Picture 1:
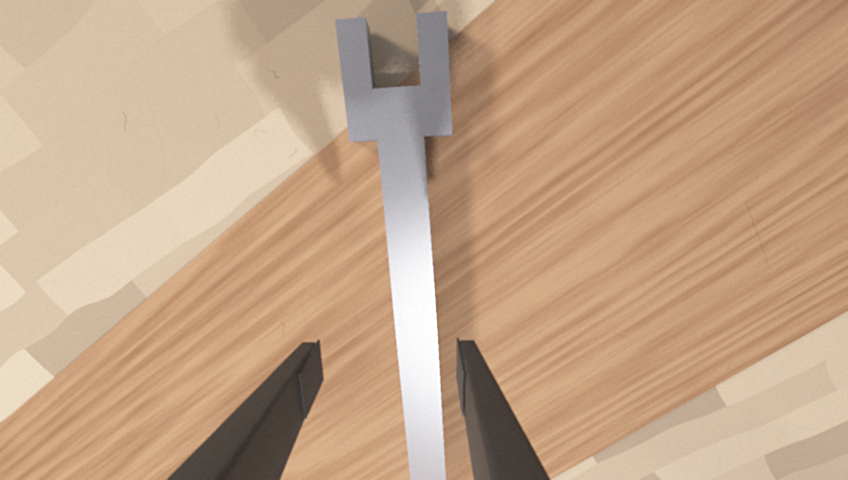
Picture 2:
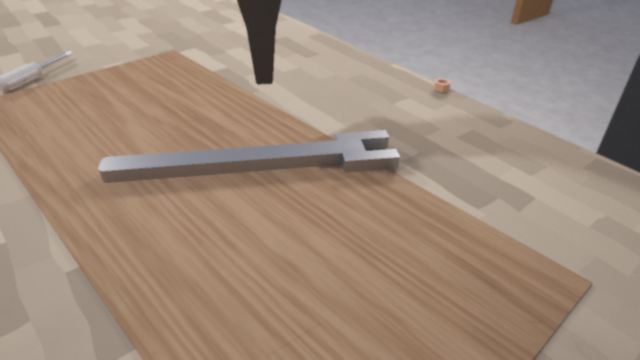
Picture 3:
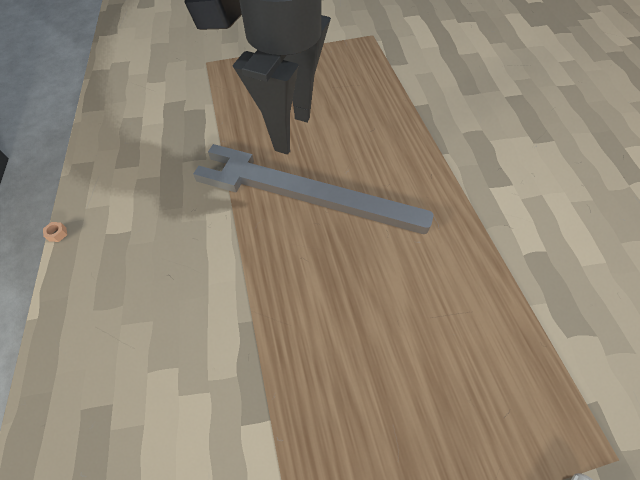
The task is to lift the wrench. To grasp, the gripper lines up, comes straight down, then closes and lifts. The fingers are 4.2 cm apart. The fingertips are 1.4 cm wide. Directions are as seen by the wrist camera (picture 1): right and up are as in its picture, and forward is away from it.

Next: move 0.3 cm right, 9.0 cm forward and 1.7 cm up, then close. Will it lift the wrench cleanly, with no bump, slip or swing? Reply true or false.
true

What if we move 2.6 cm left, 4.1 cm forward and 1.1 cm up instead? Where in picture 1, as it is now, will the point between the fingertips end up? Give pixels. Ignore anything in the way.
(338, 299)

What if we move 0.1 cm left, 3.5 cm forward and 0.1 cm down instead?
(395, 330)
